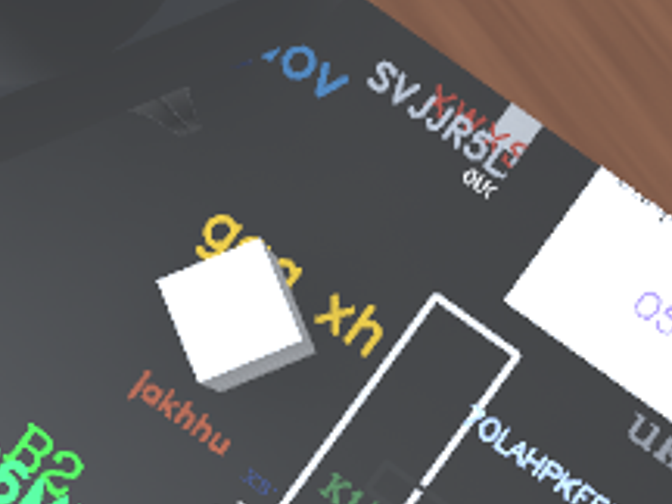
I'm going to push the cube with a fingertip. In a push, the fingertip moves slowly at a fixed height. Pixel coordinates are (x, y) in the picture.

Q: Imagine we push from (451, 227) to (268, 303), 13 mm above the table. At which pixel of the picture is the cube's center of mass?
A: (239, 317)

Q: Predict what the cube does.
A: It slides along with almost no turn.
